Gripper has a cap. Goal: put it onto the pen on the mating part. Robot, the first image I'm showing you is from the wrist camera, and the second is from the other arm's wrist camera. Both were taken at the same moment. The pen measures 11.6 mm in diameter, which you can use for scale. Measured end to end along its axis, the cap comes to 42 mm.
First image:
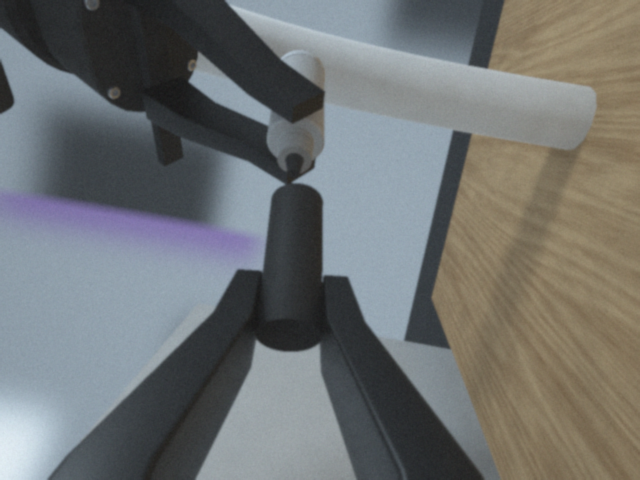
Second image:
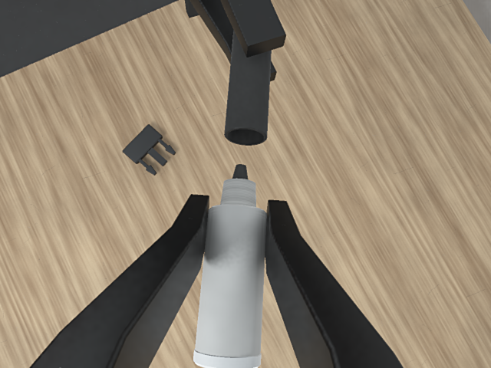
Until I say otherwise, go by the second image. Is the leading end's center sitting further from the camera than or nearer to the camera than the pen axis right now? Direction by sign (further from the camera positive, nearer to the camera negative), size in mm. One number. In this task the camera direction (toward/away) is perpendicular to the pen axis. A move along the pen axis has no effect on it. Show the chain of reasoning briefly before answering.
The second image: leading end at (245, 137), pen at (241, 165)
The first image: leading end at (297, 201), pen at (293, 173)
Let g be the gap along the axis, d the offset away from the second image's camera, and s the offset to the right in the second image
s ≈ 0.9 mm
In the second image it looks 9.9 mm out along the axis: 0.94 g - 0.34 d = 9.9
In the first image it looks 1.5 mm across the axis (right is positive): 1.0 d - 0.03 s = 1.5
Solving: g = 11.1 mm, d = 1.5 mm
Answer: +1.5
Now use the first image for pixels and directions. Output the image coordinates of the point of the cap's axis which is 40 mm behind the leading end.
(289, 326)
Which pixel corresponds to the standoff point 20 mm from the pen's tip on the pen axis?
(290, 222)
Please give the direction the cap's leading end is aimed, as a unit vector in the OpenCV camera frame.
[0.01, -0.75, 0.66]
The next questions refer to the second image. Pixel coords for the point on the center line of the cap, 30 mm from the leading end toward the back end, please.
(250, 62)
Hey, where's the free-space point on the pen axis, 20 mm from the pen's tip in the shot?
(244, 111)
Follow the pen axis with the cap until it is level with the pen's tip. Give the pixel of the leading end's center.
(243, 167)
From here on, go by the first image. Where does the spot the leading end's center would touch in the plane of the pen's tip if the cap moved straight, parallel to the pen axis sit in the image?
(298, 176)
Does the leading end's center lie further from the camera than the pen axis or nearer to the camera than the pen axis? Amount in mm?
Further, 0.9 mm
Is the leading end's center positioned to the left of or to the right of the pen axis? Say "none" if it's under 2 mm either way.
none
